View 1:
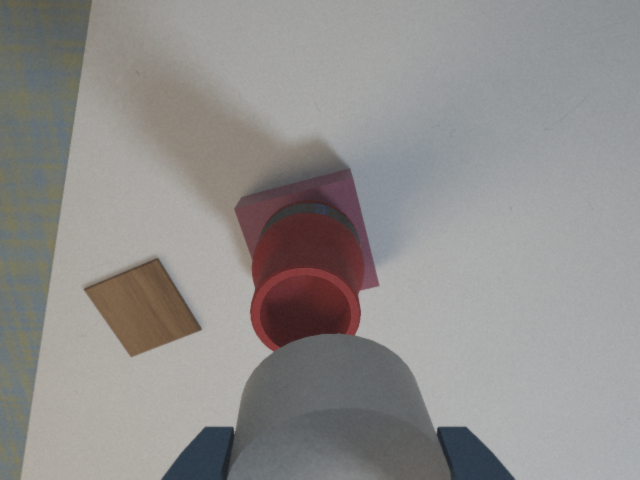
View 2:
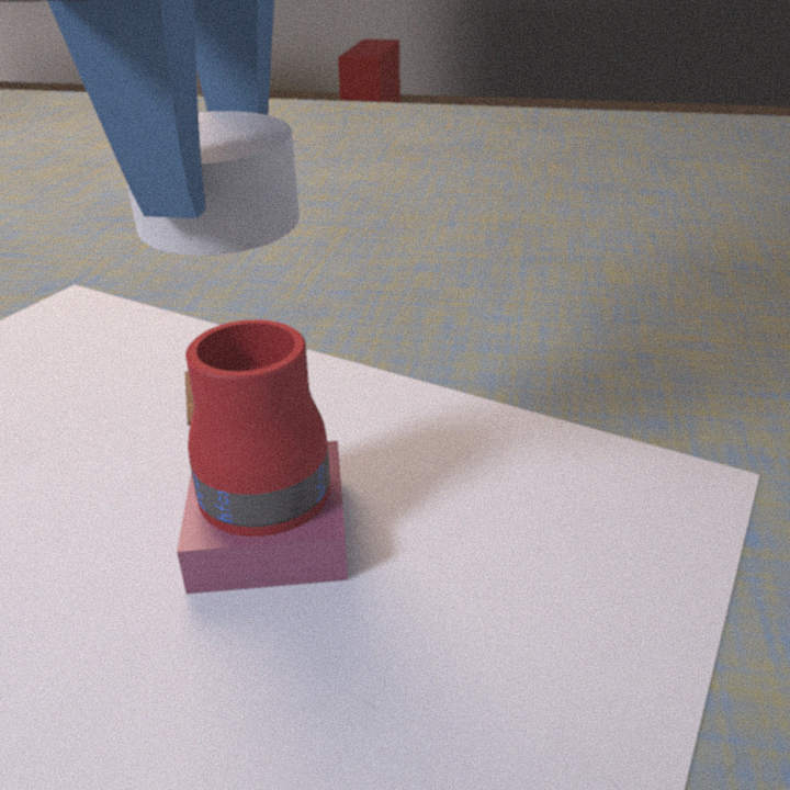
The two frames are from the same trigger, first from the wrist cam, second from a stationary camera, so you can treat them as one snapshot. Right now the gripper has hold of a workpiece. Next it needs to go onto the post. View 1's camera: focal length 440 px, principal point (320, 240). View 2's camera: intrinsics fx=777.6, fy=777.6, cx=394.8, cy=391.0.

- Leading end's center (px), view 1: (330, 409)
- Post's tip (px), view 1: (305, 316)
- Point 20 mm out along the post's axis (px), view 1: (303, 355)
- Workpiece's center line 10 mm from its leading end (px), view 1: (334, 445)
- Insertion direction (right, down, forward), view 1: [0.00, -0.36, 0.93]
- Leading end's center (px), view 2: (219, 221)
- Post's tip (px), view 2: (246, 346)
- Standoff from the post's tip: 40.3 mm
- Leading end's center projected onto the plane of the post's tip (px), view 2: (238, 357)
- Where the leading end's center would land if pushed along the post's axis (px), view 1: (327, 316)
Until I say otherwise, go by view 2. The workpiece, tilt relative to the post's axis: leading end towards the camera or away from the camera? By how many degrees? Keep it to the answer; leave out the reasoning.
2° away
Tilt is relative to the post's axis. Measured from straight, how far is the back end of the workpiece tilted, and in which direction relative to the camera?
2°, toward the camera
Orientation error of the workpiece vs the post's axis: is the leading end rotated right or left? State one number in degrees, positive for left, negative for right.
-1
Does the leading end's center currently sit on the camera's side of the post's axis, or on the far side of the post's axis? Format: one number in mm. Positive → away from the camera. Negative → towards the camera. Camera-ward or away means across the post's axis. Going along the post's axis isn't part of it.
-6.5
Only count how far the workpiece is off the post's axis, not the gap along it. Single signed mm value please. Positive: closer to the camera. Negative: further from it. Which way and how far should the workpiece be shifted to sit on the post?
-6.5
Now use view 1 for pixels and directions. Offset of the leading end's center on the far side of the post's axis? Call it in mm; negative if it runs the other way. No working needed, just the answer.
-0.1
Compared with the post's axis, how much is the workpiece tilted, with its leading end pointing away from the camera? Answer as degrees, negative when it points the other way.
0
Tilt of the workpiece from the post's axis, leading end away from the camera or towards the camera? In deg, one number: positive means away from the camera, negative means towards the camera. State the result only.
0
